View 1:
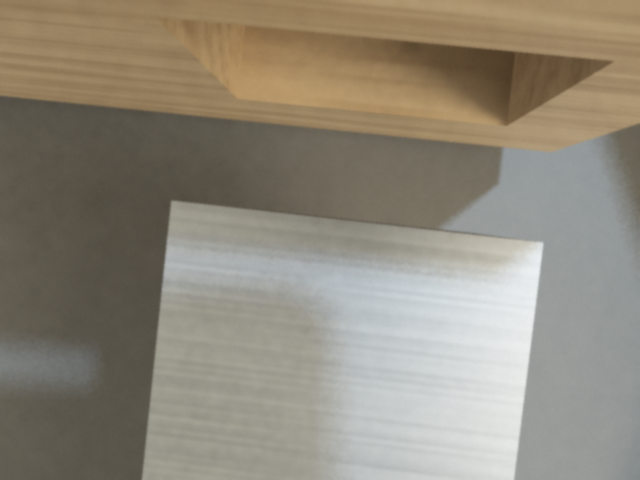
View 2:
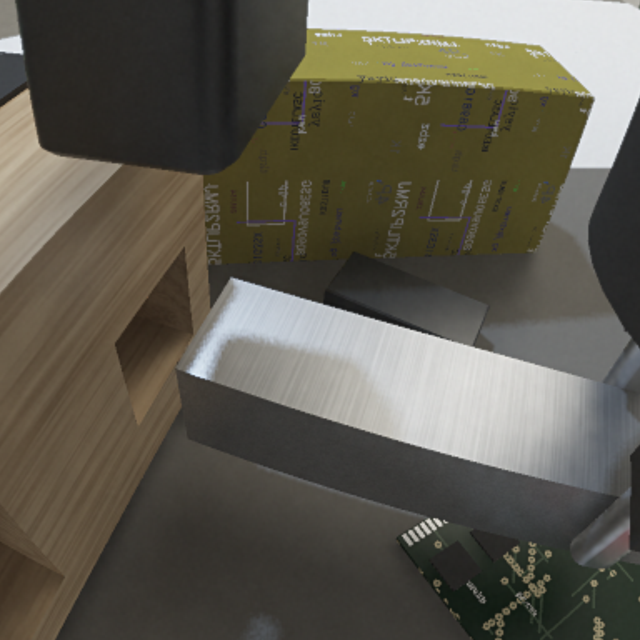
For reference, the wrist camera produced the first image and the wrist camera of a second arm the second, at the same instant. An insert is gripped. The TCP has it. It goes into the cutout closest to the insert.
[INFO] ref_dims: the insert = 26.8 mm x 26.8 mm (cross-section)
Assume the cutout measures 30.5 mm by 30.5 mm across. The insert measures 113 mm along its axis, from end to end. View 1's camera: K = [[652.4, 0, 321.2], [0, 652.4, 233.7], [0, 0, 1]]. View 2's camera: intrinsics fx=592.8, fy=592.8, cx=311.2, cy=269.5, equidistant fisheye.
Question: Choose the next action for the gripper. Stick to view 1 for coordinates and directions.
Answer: It's lined up and straight, so slide it straight in.
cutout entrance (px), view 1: (374, 85)
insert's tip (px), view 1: (354, 220)
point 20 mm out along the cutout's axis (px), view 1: (350, 305)
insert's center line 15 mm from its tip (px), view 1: (336, 380)
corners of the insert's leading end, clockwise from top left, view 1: (171, 200), (237, 206), (474, 233), (543, 242)
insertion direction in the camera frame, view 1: [0.11, -0.99, -0.03]
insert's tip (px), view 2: (208, 360)
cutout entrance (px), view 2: (159, 338)
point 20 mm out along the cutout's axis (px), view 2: (241, 365)
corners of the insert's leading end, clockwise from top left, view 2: (231, 277), (233, 353), (187, 438), (175, 368)
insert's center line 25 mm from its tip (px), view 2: (315, 395)
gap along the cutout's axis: 12.3 mm
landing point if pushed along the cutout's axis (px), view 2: (159, 343)
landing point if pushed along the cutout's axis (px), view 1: (369, 87)
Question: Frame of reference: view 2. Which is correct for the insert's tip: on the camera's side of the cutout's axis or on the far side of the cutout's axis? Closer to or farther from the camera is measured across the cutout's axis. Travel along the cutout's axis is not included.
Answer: far side
